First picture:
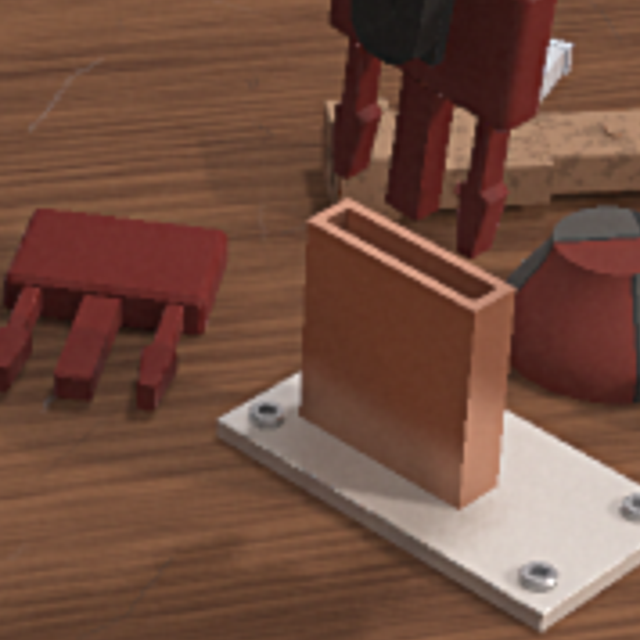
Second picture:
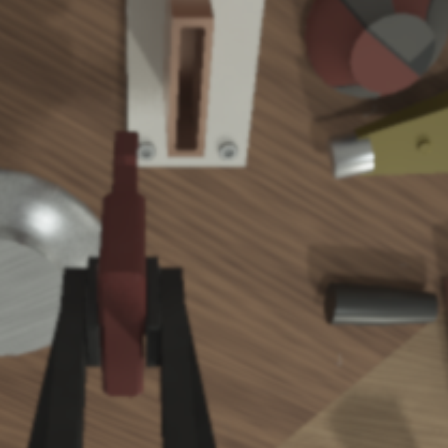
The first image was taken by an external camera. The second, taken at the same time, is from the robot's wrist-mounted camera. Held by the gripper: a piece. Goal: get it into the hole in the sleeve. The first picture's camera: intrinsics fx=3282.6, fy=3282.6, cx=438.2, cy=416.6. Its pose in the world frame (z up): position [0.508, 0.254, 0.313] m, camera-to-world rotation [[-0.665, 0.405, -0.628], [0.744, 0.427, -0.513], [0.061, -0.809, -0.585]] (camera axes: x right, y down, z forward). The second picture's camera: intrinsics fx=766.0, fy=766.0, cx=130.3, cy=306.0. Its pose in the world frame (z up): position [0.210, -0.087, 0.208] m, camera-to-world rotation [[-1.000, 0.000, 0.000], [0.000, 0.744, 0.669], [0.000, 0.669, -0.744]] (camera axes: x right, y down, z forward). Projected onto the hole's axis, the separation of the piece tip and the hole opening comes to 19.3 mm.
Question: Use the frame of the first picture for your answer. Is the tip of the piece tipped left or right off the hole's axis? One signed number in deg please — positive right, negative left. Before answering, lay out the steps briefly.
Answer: Tip at (411, 208)
20 mm back along its center line: (428, 90)
If it were straight, that would be at (419, 84)
The difference has a component of 9.1 px right
At about 7.35 px/mm, that's 9.1 / 7.35 = 1.2 mm
Its tail end leans asin(1.2 / 20) = 3° that way, so its tip points left
So: -3
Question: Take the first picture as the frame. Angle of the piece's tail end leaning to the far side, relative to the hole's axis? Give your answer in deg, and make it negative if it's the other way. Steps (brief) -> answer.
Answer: Tip at (411, 208)
20 mm back along its center line: (428, 90)
If it were straight, that would be at (419, 84)
The difference has a component of 5.4 px to the near side
At about 3.71 px/mm, that's 5.4 / 3.71 = 1.5 mm
Its tail end leans asin(1.5 / 20) = 4° that way, so its tip points to the far side
So: -4
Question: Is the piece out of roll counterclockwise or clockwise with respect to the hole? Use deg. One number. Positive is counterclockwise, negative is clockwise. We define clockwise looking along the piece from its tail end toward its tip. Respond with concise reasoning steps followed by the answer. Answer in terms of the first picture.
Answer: Across its tip, its midline runs from (342, 164) to (481, 253)
Matched to the hole, that would run from (342, 164) to (481, 253)
So it's rolled about 0°
So: 0
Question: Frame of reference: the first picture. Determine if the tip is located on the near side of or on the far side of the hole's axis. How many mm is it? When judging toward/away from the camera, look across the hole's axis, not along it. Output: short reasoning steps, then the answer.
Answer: The first picture: tip at (411, 208), hole at (410, 253)
The second picture: tip at (127, 182), hole at (189, 92)
Let g be the gap along the axis, d the offset away from the first picture's camera, and s the offset to the right in the first picture
s ≈ -0.3 mm
In the first picture it looks 6.3 mm out along the axis: 0.84 g + 0.54 d = 6.3
In the second picture it looks -15.7 mm across the axis (right is positive): 0.86 d + 0.51 s = -15.7
Solving: g = 19.1 mm, d = -18.1 mm
So: 18.1 mm to the near side
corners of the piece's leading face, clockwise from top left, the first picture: (330, 170), (354, 157), (493, 246), (469, 260)
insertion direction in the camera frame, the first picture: [-0.06, 0.81, 0.59]
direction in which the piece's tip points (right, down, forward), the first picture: [-0.12, 0.76, 0.64]
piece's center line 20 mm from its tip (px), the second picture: (125, 246)
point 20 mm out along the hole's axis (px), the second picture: (195, 137)
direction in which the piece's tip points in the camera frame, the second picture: [0.02, -0.74, 0.68]
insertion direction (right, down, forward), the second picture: [0.00, -0.67, 0.74]
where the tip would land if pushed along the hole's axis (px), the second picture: (127, 137)
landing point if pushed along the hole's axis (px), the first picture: (403, 322)
